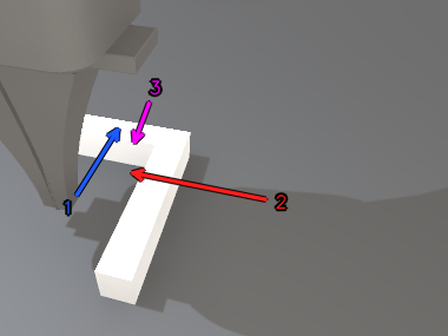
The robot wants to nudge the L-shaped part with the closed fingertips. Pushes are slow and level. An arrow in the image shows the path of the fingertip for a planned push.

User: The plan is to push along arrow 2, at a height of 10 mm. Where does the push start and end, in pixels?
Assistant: From (265, 199) to (133, 173)

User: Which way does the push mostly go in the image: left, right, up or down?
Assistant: left

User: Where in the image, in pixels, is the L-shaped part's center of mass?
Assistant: (128, 172)

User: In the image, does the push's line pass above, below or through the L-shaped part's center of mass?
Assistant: Through it

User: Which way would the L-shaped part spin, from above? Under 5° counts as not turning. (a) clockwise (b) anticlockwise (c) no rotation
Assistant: c
